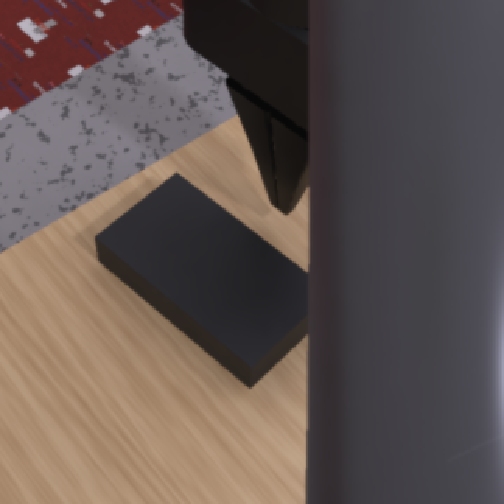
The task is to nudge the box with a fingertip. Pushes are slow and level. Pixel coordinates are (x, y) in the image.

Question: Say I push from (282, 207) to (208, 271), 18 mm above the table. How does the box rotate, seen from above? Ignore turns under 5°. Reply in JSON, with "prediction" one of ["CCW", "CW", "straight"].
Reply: {"prediction": "straight"}
